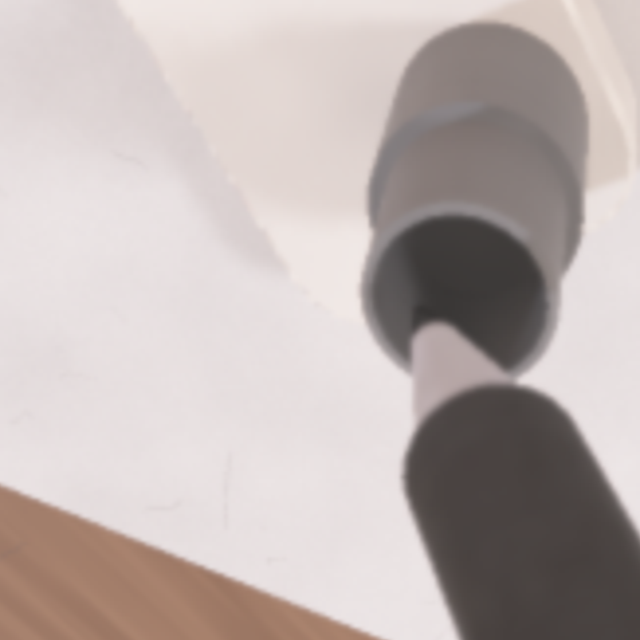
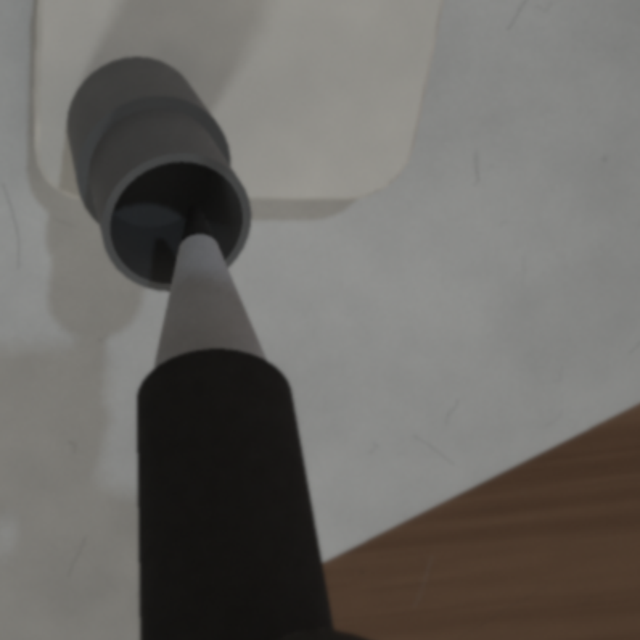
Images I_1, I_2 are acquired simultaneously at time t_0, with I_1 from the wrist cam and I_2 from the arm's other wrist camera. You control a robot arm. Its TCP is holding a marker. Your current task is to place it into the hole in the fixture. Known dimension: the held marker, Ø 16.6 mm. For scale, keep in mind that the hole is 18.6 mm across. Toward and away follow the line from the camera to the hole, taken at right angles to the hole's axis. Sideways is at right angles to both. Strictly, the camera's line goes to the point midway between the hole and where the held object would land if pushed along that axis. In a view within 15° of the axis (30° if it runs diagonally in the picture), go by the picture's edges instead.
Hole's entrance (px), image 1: (460, 301)
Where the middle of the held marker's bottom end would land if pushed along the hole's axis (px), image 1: (422, 300)
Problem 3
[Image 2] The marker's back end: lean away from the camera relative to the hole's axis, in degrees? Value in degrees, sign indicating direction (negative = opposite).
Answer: 12
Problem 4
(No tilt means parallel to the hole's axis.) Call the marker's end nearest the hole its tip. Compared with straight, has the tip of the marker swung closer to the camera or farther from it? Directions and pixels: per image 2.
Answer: closer
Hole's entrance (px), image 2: (176, 224)
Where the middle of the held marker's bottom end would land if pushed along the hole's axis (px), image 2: (190, 201)
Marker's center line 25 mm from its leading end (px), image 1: (470, 418)
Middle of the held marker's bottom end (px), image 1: (419, 312)
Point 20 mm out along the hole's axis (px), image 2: (202, 285)
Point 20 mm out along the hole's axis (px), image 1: (444, 391)
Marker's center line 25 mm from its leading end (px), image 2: (206, 335)
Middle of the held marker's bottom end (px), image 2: (194, 209)
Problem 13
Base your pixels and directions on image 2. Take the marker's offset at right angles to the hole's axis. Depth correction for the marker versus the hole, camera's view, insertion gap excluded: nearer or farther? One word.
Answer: farther
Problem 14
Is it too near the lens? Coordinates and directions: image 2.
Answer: Yes
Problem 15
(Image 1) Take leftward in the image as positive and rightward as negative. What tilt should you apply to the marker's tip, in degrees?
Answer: -15°
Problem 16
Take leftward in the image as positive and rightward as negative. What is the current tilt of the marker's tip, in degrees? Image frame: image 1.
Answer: 15°
